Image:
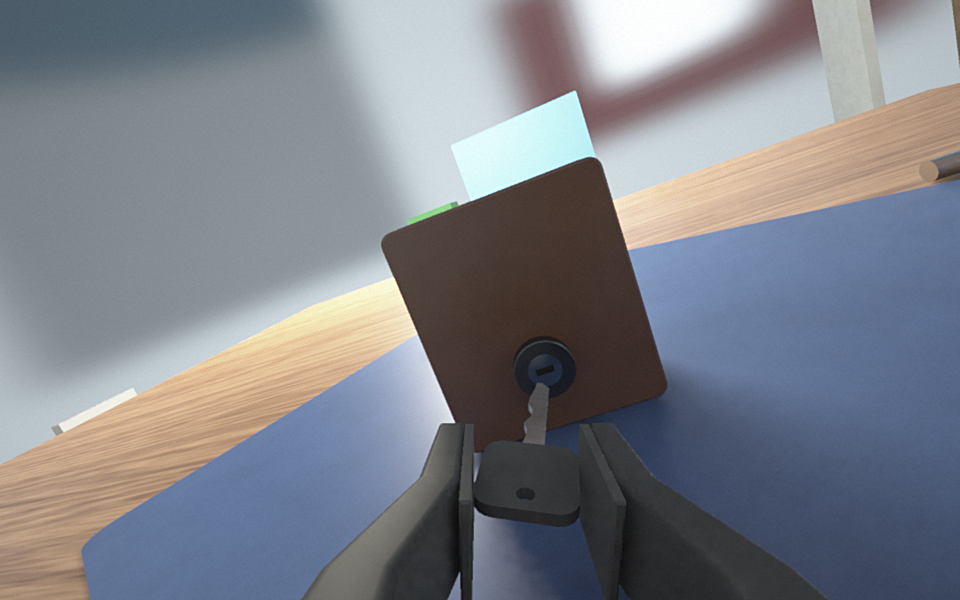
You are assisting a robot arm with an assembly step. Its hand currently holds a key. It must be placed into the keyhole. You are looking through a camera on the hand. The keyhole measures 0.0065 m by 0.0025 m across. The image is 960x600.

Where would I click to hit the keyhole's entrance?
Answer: (545, 370)
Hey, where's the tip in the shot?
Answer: (539, 386)
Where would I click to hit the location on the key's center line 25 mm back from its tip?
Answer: (534, 429)
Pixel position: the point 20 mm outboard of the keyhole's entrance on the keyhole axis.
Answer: (552, 396)
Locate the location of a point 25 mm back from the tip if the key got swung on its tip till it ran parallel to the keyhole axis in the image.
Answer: (548, 425)
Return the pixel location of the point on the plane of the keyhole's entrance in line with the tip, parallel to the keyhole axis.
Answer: (536, 371)
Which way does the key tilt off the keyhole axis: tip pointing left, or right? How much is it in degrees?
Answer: 9 degrees right
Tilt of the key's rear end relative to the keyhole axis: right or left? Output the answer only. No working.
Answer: Left
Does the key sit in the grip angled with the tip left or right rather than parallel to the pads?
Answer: Right
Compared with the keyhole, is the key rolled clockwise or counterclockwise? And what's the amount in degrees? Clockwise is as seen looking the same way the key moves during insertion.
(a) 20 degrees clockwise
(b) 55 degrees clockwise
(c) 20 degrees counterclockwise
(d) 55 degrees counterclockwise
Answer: a
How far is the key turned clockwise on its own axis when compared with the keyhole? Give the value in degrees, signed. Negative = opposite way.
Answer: 20
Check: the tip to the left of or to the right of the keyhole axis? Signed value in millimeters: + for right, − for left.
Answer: -3.0
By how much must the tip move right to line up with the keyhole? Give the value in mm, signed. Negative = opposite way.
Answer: 3.0
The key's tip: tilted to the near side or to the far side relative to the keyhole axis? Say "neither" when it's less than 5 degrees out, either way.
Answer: neither
